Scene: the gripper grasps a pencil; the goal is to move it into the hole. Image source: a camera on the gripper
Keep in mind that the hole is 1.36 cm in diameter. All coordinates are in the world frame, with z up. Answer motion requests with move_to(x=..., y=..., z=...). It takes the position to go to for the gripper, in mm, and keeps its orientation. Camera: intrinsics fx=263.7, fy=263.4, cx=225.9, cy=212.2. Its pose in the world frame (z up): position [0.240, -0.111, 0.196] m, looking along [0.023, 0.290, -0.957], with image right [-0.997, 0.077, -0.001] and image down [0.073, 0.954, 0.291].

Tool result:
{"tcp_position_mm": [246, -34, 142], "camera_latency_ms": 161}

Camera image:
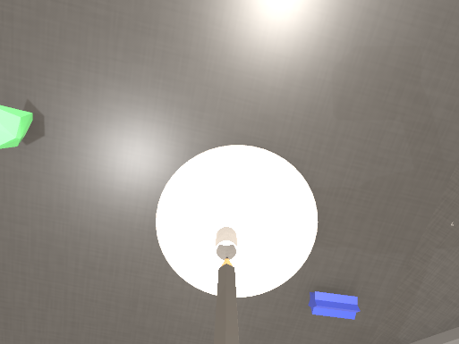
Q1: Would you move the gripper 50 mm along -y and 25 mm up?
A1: move_to(x=246, y=-84, z=167)
